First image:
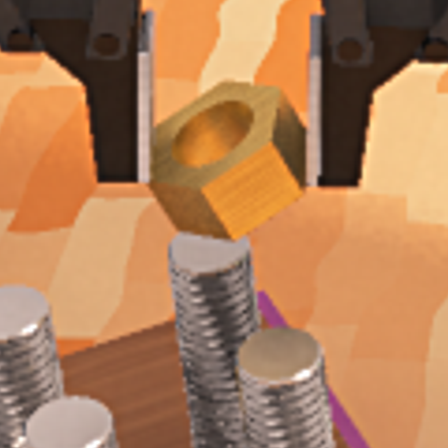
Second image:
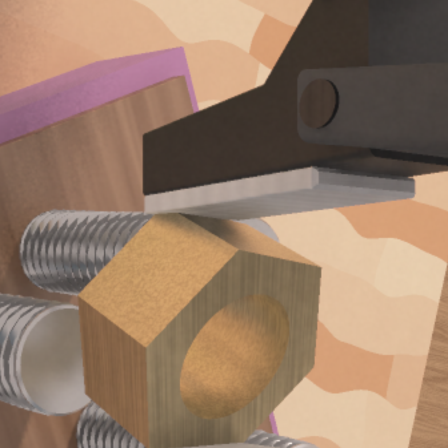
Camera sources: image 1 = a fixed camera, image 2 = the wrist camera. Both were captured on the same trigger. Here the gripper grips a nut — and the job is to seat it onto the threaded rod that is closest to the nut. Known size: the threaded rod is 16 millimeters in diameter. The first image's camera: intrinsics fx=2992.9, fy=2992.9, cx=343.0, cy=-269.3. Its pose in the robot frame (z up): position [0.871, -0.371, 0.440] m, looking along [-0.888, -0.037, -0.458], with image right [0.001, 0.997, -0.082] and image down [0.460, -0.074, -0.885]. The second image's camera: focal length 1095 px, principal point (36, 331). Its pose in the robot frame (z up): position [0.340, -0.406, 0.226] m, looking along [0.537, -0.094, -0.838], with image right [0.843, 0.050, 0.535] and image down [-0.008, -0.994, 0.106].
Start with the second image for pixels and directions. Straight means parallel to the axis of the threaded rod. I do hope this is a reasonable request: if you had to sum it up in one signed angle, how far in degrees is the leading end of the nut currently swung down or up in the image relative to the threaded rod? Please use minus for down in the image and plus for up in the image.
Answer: +20°
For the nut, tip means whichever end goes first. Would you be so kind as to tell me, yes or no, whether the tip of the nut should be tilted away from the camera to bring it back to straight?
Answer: Yes
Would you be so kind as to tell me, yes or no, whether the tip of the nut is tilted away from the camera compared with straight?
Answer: No
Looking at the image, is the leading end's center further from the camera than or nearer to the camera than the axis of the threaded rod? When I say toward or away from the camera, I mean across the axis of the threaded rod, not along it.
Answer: further
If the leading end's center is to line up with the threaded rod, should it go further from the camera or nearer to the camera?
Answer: nearer
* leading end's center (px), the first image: (246, 186)
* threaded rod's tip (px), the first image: (208, 245)
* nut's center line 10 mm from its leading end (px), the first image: (221, 147)
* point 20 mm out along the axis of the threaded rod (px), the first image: (196, 156)
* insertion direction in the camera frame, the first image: [0.08, 0.88, 0.46]
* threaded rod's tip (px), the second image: (65, 361)
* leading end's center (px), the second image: (164, 307)
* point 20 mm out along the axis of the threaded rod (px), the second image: (157, 382)
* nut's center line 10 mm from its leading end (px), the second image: (216, 344)
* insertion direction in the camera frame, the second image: [-0.54, -0.11, 0.84]
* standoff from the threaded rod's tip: 16 mm
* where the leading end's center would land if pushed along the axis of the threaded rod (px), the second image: (93, 297)
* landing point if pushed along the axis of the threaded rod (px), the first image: (254, 255)
